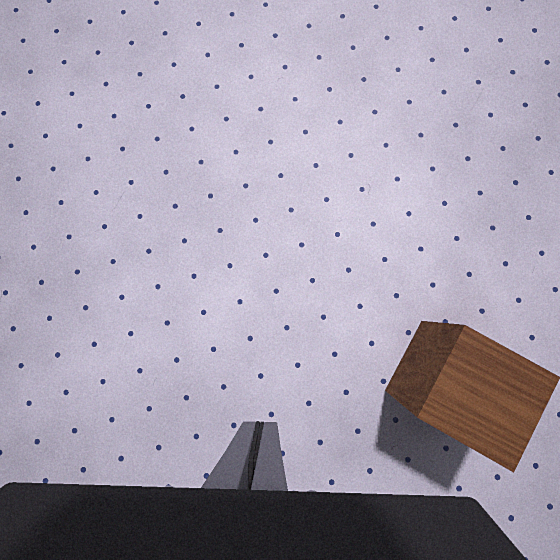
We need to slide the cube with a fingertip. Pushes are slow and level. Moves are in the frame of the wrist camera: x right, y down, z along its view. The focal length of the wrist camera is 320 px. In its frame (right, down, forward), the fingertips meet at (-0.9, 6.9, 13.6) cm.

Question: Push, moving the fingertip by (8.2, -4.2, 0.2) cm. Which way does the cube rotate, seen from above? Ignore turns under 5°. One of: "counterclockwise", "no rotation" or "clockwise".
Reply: clockwise

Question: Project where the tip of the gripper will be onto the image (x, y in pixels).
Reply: (449, 340)

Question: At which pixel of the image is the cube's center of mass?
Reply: (460, 384)
